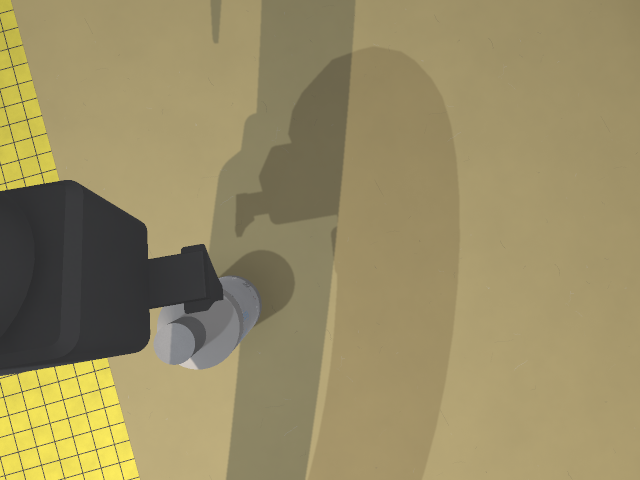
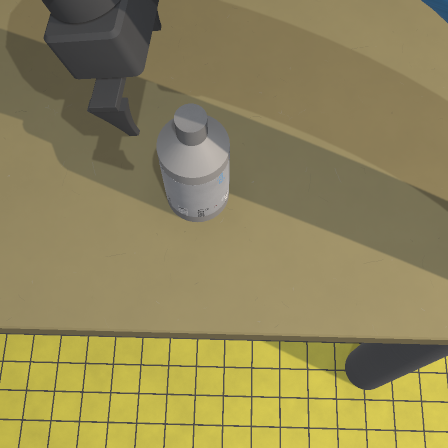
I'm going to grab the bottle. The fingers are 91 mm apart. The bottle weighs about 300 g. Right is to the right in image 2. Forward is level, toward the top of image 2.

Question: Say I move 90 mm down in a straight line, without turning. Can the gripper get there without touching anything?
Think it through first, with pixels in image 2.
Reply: Path of the gripper's tip: [146, 79] to [158, 136]
Height above the table: 202 mm to 112 mm
Nothing is in the way.
Answer: Yes
